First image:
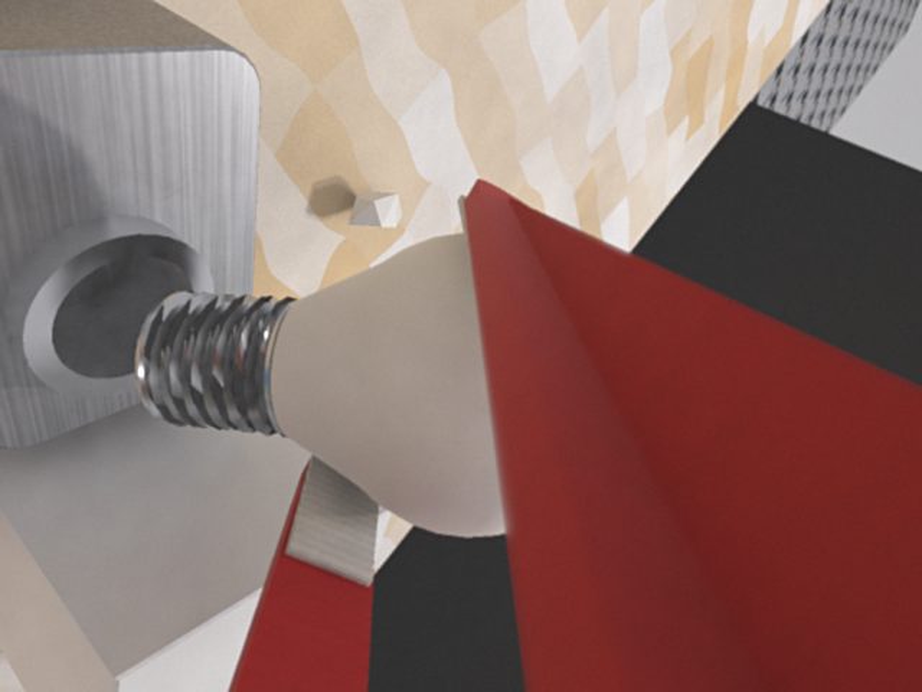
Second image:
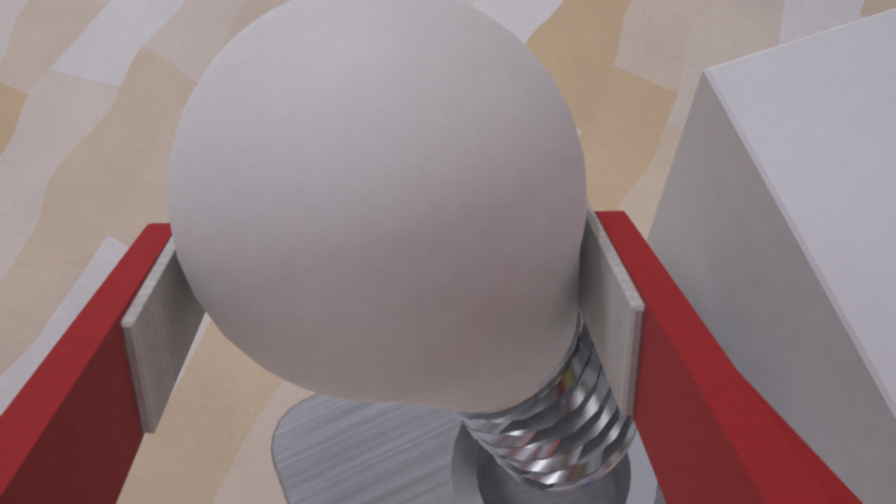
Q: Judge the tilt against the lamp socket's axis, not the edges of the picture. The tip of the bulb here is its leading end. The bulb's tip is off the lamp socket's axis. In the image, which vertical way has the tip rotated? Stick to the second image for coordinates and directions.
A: Down

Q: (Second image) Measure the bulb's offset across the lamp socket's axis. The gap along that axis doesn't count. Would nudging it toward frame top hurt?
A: Yes

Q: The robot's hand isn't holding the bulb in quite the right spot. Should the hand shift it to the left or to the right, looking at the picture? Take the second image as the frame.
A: It should shift it to the left.

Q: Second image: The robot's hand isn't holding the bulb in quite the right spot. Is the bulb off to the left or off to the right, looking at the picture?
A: It's off to the right.

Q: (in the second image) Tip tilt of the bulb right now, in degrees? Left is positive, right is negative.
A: -26.2°
